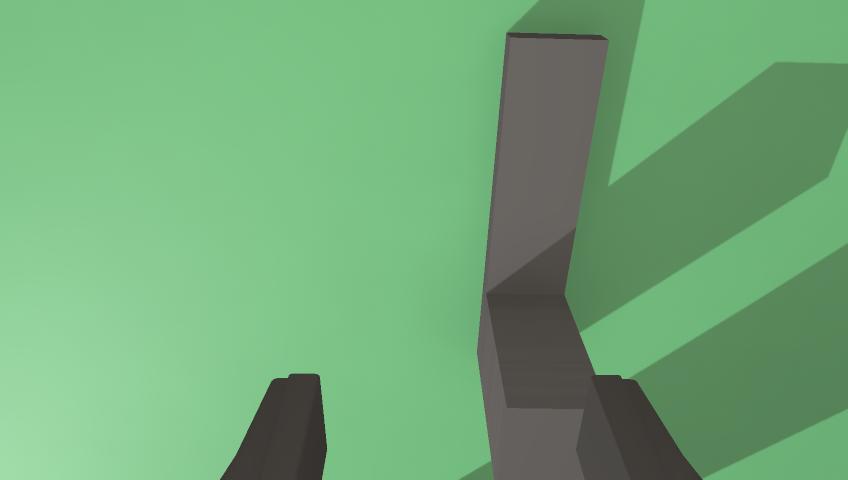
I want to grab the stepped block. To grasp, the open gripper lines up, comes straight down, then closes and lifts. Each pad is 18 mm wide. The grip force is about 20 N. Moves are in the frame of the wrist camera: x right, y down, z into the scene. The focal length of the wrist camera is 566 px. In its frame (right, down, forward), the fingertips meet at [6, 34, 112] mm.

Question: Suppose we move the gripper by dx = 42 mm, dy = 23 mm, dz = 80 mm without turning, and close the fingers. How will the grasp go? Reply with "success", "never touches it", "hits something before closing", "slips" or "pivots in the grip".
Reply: success

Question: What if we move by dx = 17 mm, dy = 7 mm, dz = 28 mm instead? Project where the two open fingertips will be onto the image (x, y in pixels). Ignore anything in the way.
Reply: [414, 405] and [620, 406]

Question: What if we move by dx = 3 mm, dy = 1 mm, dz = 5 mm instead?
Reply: [342, 409] and [590, 410]

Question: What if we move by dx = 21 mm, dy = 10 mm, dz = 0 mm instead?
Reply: [431, 462] and [689, 463]

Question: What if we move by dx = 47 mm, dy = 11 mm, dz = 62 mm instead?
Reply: [511, 385] and [676, 385]
